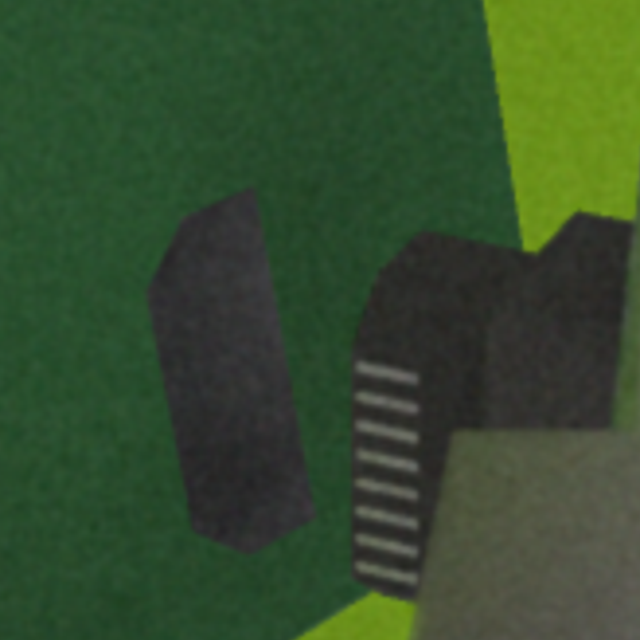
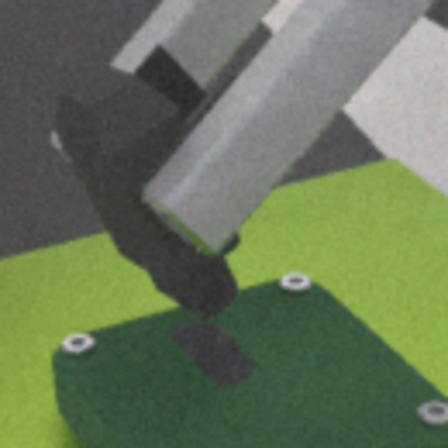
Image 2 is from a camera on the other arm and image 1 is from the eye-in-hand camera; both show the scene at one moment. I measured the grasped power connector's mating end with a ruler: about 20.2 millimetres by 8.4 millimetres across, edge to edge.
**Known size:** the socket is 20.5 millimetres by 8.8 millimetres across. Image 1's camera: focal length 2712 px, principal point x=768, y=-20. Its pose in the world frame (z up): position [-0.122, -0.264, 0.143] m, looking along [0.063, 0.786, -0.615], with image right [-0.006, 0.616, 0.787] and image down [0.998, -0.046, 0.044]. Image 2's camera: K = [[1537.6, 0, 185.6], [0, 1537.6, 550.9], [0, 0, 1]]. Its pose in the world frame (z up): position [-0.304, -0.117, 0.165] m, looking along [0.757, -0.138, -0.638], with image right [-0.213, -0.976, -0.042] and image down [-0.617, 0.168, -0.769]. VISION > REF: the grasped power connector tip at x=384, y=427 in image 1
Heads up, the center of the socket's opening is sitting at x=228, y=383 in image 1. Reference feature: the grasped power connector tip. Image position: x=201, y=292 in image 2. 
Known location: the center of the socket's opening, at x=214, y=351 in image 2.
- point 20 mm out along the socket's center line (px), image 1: x=484, y=435
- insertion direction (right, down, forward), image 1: [-0.79, -0.04, 0.61]
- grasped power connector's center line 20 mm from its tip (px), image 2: x=148, y=187
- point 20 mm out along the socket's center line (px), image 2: x=210, y=244
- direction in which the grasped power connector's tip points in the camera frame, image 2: [0.42, 0.73, 0.54]
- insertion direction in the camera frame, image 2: [0.04, 0.77, 0.64]
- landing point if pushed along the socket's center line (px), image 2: x=203, y=349
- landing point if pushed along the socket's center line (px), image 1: x=250, y=400
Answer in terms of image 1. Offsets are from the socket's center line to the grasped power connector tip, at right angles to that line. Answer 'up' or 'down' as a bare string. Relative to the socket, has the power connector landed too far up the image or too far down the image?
down
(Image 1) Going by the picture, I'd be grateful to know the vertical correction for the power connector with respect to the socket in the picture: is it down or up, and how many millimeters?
Up, 0.7 mm
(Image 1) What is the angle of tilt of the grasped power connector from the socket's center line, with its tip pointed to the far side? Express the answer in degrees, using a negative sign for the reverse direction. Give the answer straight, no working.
-23
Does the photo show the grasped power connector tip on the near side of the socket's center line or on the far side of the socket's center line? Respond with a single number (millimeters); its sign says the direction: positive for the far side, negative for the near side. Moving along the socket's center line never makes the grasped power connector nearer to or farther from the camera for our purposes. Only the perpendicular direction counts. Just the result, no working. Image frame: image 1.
1.9
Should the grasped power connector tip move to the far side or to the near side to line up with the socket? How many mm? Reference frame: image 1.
1.9 mm to the near side
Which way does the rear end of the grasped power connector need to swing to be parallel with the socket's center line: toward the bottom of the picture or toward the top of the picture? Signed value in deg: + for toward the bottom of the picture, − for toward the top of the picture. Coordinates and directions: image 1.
-1
